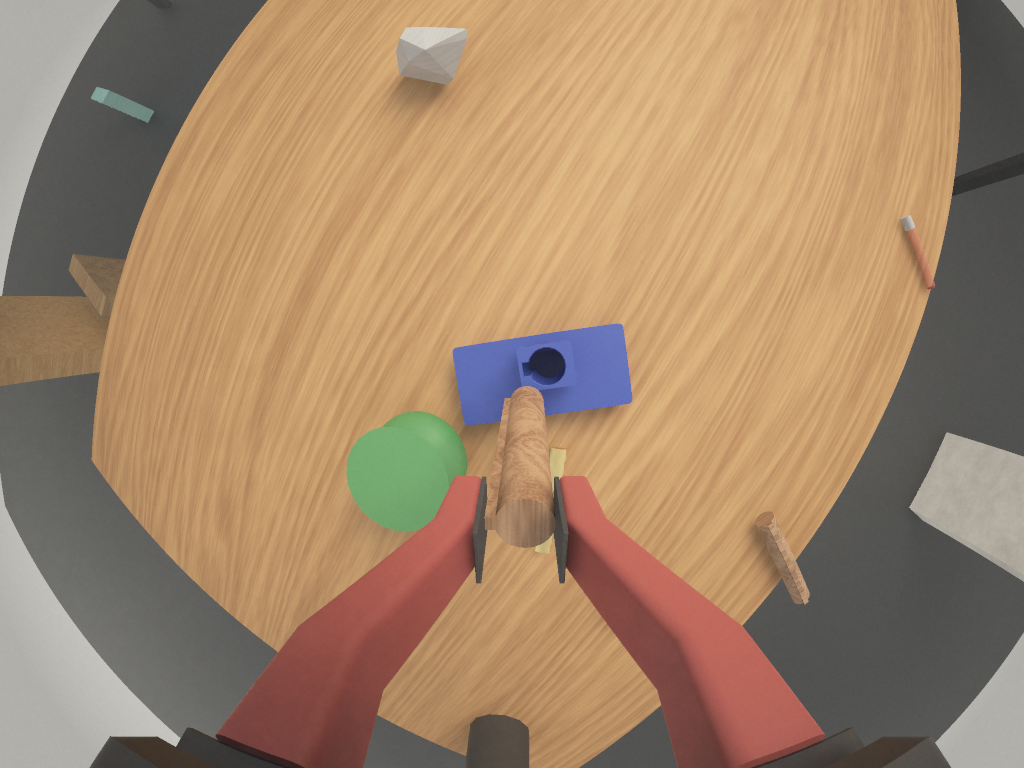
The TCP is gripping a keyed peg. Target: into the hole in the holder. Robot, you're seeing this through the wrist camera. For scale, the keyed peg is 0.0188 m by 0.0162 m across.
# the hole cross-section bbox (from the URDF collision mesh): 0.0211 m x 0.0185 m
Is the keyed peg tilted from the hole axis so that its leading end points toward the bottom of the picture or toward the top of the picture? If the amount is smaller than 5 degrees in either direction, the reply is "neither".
up

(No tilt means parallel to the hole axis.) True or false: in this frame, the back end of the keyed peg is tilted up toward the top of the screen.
False

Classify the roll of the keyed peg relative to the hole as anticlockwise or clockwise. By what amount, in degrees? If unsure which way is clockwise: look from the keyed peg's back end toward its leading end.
9 degrees clockwise

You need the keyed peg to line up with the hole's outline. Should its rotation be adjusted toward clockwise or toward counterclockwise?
It should be adjusted toward counterclockwise.

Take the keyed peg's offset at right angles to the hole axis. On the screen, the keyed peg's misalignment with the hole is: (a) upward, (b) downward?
(b) downward

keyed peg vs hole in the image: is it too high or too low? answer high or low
low

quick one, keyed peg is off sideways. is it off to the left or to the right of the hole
to the left

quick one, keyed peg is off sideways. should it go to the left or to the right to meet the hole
to the right

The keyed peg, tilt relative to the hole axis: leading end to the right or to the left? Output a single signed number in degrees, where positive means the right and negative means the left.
-4

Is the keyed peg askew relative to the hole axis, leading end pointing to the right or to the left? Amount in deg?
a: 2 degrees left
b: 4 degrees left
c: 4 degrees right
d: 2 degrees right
b
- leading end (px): [526, 402]
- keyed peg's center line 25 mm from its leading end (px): [526, 420]
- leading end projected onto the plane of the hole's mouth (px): [527, 400]
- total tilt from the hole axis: 11 degrees
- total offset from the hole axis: 19.4 mm
